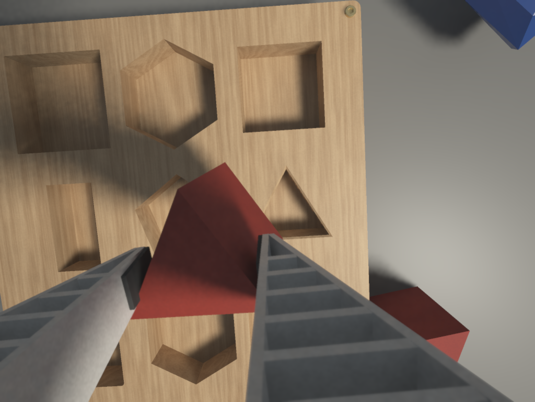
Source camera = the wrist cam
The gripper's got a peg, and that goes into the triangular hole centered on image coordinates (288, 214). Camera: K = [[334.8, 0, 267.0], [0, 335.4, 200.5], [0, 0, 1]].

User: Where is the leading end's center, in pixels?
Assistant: (232, 216)

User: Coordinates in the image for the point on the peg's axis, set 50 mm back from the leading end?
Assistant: (201, 262)

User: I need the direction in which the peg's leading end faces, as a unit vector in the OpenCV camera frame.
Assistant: [0.09, -0.23, 0.97]

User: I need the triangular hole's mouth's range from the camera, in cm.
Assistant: 18.2 cm

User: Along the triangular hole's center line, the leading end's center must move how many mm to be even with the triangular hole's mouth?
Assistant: Hard to tell when looking along the axis: about 24 to 43 mm. A side view would help.

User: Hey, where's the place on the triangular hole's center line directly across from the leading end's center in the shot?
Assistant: (292, 226)

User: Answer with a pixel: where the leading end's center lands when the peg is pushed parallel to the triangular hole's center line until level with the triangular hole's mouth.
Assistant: (239, 206)

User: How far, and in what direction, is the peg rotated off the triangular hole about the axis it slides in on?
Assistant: 3 degrees counterclockwise

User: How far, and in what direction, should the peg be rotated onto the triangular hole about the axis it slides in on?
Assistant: 3 degrees clockwise

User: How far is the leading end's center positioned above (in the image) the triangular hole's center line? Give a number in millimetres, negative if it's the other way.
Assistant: 4.4

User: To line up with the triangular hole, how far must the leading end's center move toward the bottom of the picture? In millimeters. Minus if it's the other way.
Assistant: 4.4

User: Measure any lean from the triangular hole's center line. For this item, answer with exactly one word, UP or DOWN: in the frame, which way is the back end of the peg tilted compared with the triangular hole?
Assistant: DOWN

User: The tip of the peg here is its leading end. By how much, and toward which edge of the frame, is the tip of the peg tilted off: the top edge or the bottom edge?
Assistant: 7° toward the top edge

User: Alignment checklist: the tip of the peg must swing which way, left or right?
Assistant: left

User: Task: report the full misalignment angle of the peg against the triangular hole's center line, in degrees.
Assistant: 8 degrees
